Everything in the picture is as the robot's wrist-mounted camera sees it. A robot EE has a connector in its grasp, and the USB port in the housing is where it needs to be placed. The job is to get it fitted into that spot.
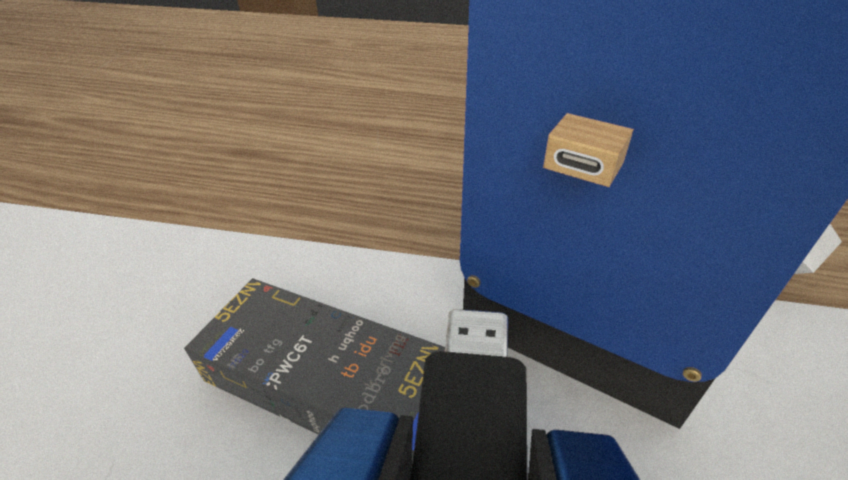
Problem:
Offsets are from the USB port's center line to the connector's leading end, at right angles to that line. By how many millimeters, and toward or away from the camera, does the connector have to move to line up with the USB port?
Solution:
2 mm toward the camera.

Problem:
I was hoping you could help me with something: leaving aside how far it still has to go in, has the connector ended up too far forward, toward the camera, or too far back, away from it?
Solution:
back

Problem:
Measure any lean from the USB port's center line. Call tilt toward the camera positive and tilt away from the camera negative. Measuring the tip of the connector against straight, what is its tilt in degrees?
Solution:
+4°

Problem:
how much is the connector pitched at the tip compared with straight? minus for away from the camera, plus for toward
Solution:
+4°

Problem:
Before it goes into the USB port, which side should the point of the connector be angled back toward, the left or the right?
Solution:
It should be angled back toward the right.
